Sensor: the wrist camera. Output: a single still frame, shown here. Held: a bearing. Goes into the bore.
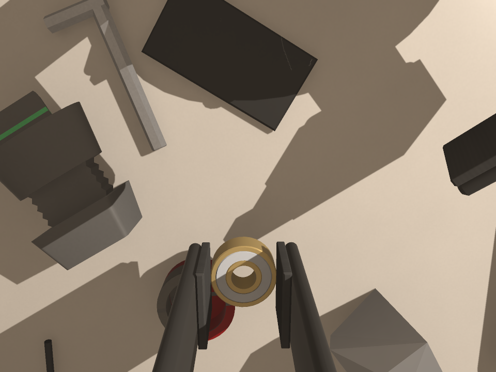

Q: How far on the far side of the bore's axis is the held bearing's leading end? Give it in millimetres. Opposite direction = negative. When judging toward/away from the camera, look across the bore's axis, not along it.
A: -17.9
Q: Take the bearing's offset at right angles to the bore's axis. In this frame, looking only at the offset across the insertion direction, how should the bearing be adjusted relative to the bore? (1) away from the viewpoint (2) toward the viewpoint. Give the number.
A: 1
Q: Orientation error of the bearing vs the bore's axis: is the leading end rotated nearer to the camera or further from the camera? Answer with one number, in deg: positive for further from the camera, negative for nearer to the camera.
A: 0
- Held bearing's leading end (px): (243, 266)
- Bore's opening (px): (195, 307)
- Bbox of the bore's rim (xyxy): [165, 279, 225, 334]
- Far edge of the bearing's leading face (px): (239, 294)
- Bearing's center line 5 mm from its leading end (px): (243, 273)
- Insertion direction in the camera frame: [-0.01, -0.22, 0.97]
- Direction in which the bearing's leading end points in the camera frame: [-0.04, -0.23, 0.97]
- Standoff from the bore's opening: 4.0 mm
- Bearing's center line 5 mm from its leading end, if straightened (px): (243, 273)
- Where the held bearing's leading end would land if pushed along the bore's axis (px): (242, 261)
